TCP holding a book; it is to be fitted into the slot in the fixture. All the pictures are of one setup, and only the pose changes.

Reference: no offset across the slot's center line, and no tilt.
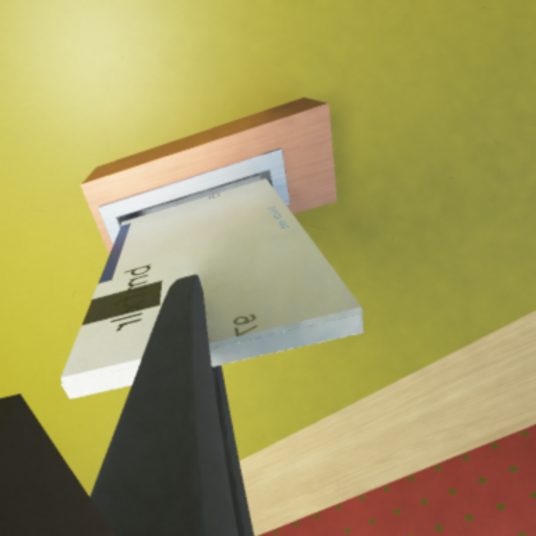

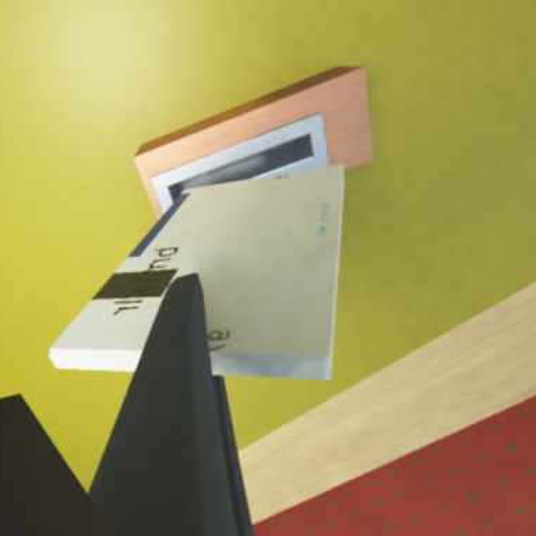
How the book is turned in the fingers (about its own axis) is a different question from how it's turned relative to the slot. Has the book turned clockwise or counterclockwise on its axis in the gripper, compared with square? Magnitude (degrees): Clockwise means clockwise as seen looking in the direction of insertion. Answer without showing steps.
3° clockwise
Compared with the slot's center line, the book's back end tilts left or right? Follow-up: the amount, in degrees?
18° left
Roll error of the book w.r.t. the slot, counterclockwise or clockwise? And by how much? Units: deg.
6° clockwise
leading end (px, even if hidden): [259, 184]
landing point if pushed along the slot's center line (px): [249, 169]
